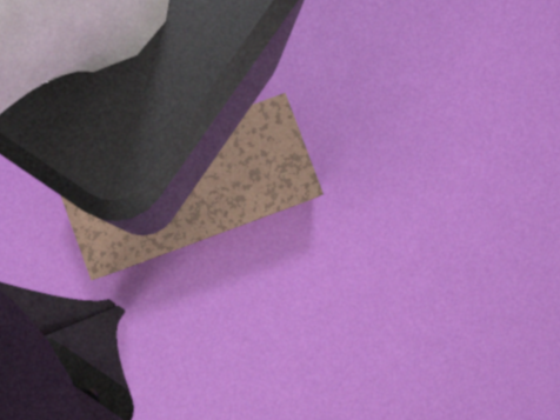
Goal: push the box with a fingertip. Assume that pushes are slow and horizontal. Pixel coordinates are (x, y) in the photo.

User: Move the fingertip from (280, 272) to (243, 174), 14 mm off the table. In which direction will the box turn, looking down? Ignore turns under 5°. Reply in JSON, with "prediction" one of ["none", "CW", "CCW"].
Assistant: {"prediction": "CCW"}

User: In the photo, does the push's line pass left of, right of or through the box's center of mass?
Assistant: Right of it

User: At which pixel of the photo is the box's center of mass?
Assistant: (190, 189)
